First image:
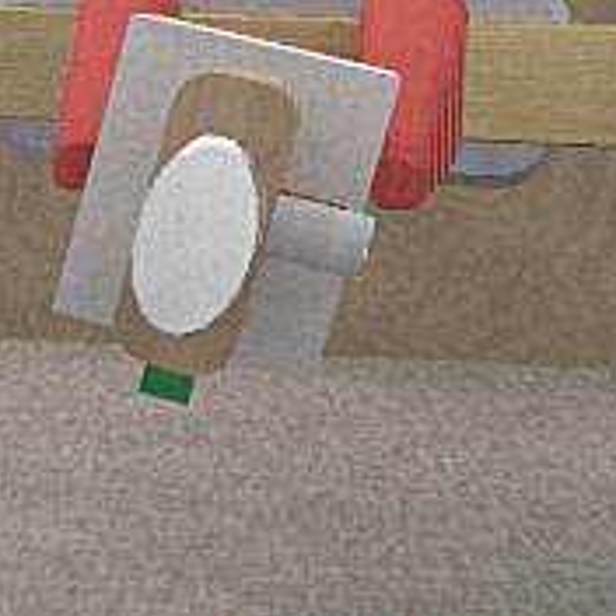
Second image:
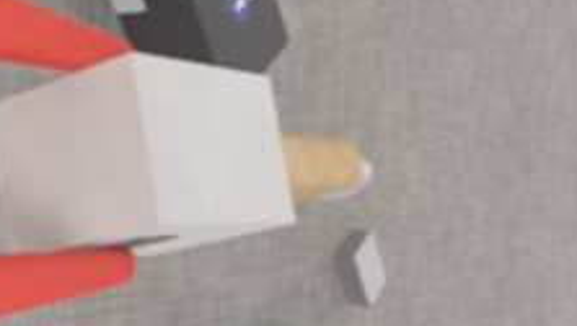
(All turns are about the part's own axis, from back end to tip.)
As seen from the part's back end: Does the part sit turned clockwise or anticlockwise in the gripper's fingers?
Anticlockwise
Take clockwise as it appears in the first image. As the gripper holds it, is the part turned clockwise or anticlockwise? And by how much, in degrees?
Clockwise, 12°
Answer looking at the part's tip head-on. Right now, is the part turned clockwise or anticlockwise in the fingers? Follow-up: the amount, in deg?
Clockwise, 12°
